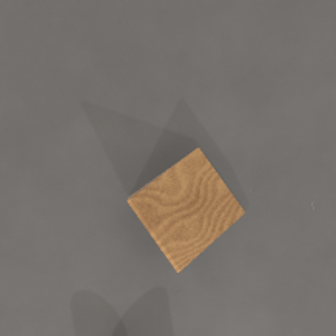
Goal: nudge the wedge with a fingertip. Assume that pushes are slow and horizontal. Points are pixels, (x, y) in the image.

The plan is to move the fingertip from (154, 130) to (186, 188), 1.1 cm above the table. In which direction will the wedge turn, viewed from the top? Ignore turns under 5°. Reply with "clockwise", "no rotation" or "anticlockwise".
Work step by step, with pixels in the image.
In the image, it goes mostly down.
The center of mass is at (177, 213).
The push's line passes right of the center of mass.
Pushing down, right of the center of mass, turns it clockwise.
Answer: clockwise
